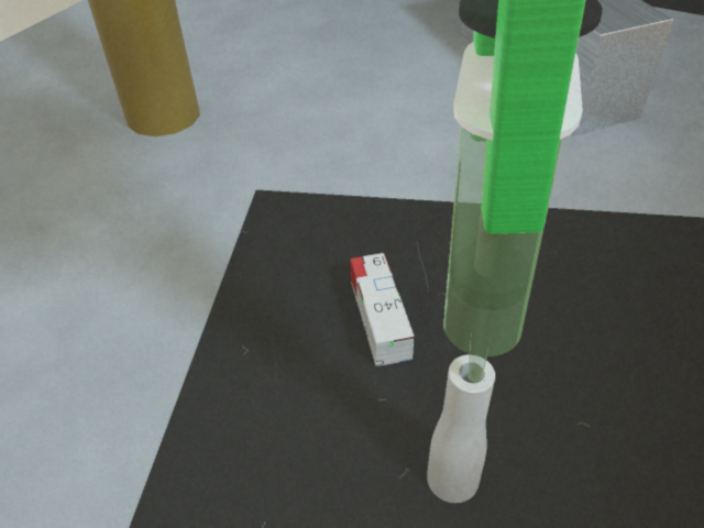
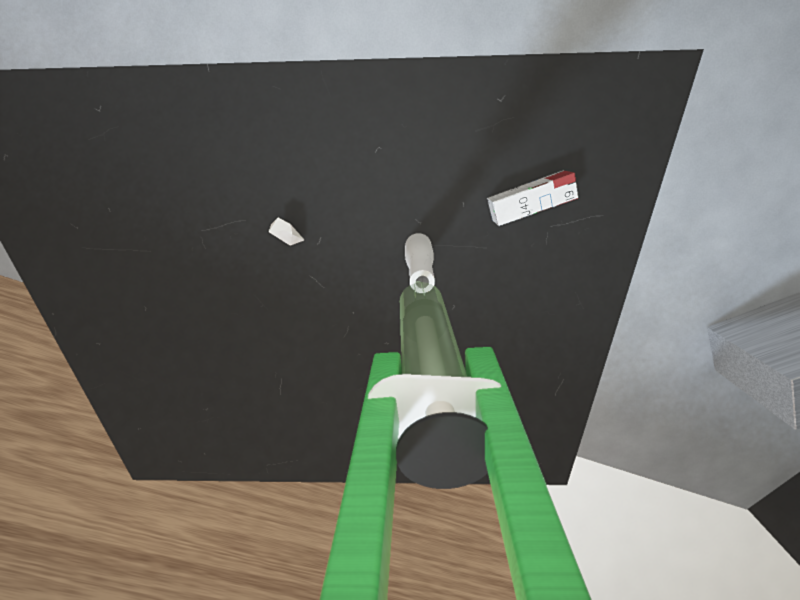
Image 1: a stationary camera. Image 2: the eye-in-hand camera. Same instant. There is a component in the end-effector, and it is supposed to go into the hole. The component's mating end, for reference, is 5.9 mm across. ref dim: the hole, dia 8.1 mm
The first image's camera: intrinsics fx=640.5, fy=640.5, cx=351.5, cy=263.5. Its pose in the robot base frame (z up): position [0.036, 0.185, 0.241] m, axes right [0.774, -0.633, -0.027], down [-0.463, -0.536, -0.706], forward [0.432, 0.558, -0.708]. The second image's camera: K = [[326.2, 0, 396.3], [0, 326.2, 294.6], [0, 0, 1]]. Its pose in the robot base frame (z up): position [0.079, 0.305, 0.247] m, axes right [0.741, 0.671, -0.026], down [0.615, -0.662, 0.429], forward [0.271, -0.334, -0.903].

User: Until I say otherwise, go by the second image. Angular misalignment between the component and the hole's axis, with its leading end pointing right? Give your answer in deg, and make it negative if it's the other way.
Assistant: -2
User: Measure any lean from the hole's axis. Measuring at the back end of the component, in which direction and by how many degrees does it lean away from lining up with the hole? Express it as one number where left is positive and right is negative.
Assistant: -2°
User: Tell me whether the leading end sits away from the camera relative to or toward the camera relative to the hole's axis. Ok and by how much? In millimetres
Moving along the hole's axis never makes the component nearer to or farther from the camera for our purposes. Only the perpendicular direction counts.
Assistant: 0.5 mm away
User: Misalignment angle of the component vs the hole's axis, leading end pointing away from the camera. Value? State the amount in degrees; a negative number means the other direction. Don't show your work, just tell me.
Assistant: 1
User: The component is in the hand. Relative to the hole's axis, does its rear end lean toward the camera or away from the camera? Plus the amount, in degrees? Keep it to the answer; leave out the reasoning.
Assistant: 1° toward
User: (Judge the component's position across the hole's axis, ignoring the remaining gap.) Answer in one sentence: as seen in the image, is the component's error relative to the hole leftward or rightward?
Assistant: Its error is leftward.
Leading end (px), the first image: (475, 375)
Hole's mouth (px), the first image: (471, 372)
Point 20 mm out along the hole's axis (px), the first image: (479, 332)
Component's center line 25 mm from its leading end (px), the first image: (482, 322)
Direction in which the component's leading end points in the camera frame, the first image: [0.04, 0.73, 0.68]
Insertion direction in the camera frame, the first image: [0.03, 0.71, 0.71]
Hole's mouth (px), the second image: (422, 282)
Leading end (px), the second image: (418, 284)
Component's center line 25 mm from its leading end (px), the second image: (421, 303)
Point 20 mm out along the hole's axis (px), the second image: (424, 296)
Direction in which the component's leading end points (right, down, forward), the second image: [-0.01, -0.41, 0.91]
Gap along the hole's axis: 1.9 mm
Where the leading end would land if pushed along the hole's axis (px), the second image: (418, 283)
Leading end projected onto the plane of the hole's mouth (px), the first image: (474, 379)
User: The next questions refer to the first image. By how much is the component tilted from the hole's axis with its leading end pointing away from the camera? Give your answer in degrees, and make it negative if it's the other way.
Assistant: -2
